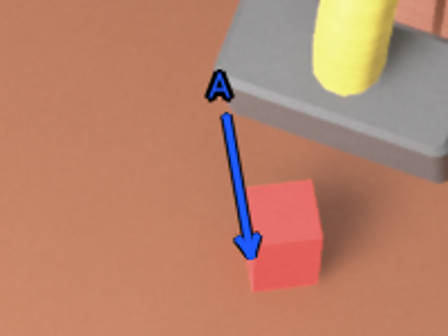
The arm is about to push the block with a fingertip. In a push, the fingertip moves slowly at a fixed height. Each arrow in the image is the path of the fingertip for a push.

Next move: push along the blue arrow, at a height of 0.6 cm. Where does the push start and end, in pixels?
From (226, 116) to (250, 255)

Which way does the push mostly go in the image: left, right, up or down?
down

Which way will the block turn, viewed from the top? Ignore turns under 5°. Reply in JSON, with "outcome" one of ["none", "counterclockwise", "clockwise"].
{"outcome": "counterclockwise"}
